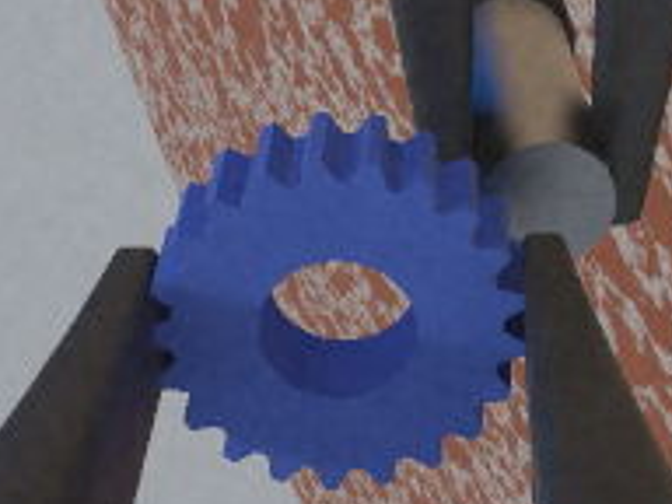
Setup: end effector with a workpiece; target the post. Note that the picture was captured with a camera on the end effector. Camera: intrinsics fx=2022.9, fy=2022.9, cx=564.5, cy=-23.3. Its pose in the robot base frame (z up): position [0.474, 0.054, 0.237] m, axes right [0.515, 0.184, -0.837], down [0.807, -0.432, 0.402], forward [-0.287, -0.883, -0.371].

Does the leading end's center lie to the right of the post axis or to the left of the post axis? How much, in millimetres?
18.4 mm left
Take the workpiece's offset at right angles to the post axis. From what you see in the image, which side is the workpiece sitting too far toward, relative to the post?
The left
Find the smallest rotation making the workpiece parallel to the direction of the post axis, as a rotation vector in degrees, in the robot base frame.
[-3, 3, -1]
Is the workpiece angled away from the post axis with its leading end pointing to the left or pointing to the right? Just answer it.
right
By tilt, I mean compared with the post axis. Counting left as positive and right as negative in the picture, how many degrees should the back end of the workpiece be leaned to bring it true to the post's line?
-4.3°
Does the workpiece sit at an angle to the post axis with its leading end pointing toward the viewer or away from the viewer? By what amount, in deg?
0.5° away
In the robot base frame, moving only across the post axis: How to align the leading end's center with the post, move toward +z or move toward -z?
-z
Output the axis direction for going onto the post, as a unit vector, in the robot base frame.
[-0.62, -0.68, -0.38]
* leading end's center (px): [343, 274]
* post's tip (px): [547, 204]
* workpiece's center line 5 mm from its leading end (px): [340, 305]
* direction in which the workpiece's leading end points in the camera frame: [-0.05, -0.37, 0.93]
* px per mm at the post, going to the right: 11.2
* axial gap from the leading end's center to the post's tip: 7.7 mm
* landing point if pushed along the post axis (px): [341, 231]
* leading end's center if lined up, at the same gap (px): [558, 246]
